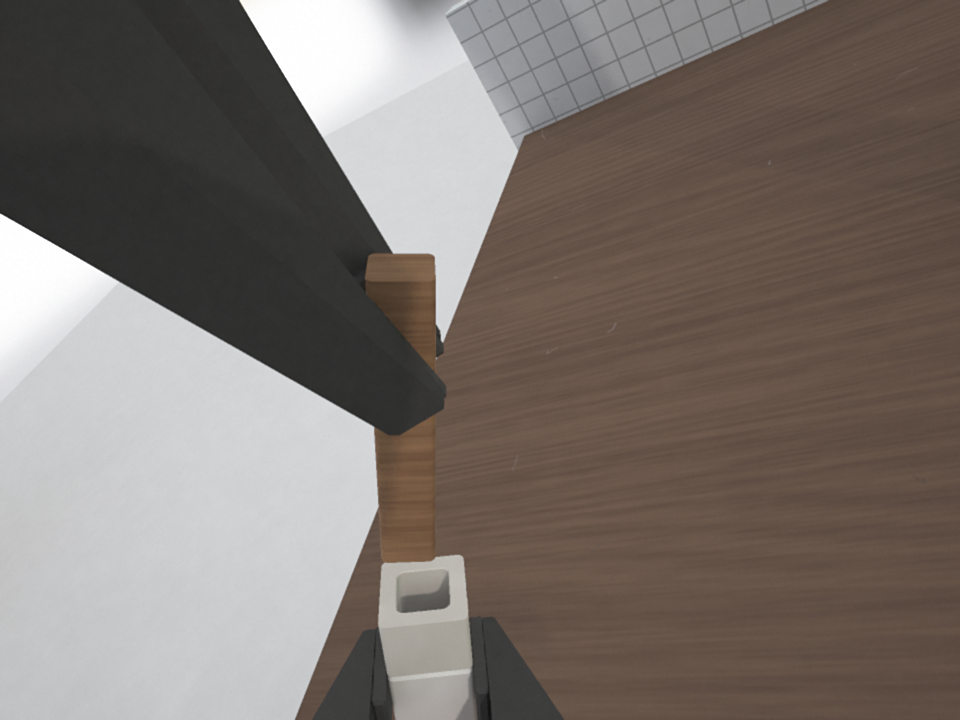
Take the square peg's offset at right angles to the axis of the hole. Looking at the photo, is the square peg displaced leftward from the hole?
Yes

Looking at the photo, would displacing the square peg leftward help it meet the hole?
No

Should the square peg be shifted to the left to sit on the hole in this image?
No

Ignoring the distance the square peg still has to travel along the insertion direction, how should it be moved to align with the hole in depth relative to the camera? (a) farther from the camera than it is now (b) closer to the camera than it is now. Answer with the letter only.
a

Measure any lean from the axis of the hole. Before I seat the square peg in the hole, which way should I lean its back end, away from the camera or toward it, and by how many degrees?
Away from the camera, by 4 degrees.

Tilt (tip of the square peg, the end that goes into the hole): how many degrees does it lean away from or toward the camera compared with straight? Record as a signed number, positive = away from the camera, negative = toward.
4°

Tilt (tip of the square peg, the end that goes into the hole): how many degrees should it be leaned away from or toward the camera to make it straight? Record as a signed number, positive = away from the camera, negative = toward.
-4°

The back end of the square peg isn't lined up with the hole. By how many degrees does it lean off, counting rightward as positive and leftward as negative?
+5°

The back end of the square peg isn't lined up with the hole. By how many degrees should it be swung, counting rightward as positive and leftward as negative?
-5°

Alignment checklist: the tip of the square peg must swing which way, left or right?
right
